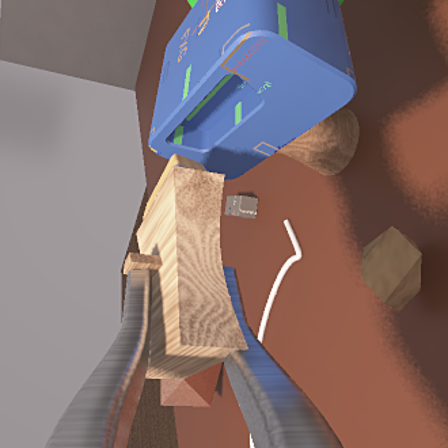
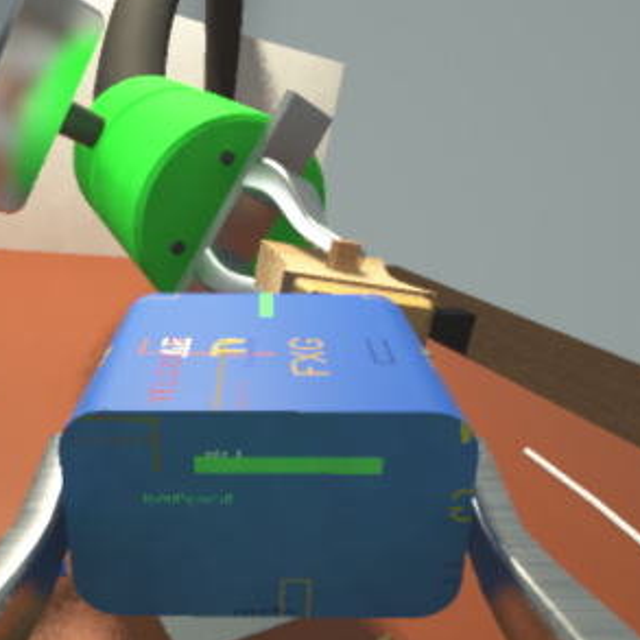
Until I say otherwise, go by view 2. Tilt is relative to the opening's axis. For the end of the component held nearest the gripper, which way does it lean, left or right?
left
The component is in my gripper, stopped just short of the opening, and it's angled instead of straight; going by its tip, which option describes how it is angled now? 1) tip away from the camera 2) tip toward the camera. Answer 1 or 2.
2
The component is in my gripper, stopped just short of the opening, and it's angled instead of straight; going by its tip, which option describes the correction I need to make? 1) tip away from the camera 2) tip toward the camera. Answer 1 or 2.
1
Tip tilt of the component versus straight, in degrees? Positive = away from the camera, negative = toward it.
-4°
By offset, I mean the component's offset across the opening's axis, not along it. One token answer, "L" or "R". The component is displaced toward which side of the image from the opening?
R
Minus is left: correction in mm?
-19 mm
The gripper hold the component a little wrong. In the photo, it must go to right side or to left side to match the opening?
Left side
